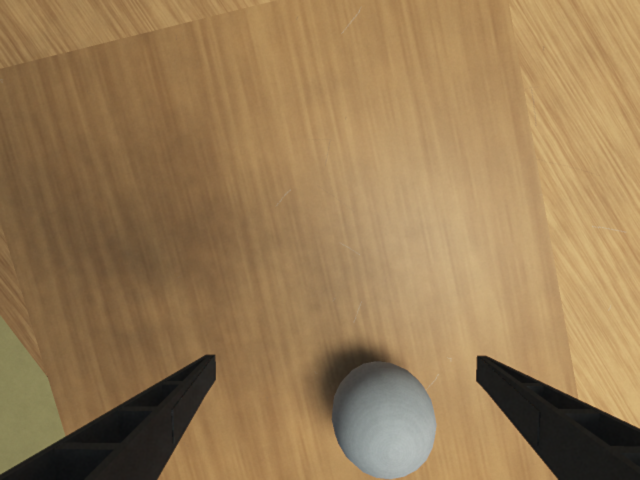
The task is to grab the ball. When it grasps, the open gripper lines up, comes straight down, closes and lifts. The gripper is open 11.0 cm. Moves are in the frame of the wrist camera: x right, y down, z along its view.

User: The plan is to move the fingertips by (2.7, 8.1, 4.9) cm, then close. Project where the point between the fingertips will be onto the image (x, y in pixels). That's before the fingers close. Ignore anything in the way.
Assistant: (384, 472)

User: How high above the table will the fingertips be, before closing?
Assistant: 3.9 cm

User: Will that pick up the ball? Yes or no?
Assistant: No
